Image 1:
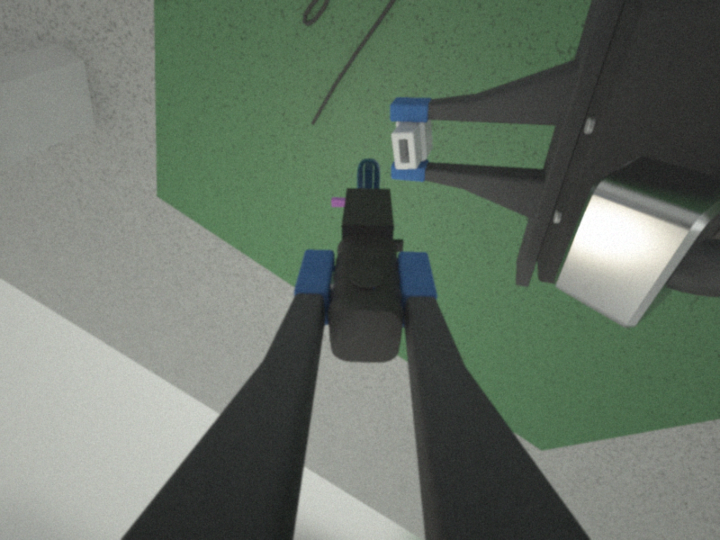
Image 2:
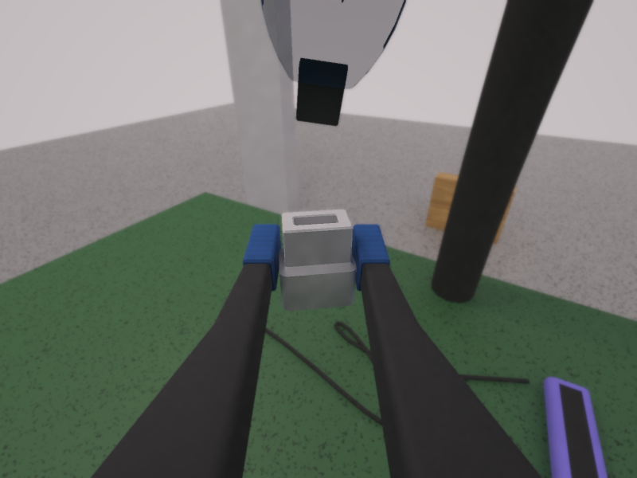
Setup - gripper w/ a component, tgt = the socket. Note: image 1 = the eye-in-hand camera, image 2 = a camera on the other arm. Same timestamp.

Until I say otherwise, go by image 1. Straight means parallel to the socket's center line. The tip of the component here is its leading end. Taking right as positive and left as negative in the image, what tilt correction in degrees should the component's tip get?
20°

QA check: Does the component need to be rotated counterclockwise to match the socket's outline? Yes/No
Yes

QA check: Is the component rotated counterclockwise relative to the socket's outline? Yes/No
No

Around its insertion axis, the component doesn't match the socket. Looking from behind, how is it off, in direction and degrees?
Clockwise by 10°

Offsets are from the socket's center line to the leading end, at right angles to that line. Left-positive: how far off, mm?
8 mm

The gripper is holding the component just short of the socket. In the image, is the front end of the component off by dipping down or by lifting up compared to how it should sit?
down

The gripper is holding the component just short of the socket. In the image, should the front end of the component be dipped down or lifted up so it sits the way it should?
up

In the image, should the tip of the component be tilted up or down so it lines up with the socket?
up
